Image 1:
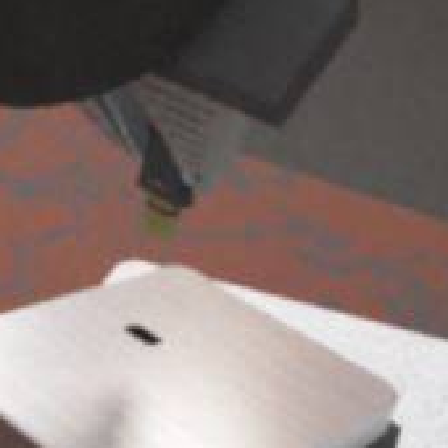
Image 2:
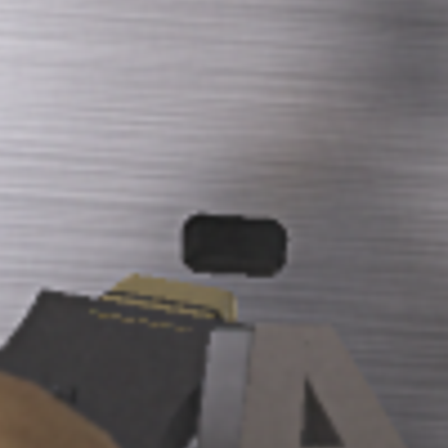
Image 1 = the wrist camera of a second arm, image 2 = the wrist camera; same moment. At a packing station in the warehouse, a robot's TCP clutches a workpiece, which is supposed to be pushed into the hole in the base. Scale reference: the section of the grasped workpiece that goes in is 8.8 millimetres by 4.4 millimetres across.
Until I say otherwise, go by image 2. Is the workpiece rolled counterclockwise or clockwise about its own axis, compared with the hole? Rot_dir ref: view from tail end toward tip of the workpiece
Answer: clockwise
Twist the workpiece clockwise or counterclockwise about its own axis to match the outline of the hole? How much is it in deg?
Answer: counterclockwise, 6°
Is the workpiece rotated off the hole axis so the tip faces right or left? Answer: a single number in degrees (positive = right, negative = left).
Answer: 1
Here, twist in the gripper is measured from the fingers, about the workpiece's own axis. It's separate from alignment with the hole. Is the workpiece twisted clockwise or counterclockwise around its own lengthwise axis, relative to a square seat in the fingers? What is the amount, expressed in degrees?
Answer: clockwise, 10°
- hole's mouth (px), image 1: (143,334)
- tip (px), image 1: (159,233)
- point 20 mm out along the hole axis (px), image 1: (154,260)
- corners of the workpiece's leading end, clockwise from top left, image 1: (141,227), (154,225), (178,239), (164,241)
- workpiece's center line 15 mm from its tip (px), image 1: (167,168)
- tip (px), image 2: (178,308)
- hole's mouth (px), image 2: (234,245)
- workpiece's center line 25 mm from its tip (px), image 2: (65,427)
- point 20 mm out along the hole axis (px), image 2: (194,289)
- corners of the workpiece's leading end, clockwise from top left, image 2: (125,271), (238,291), (230,345), (118,325)
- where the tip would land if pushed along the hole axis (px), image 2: (235,245)
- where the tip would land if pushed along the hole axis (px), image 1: (143,335)
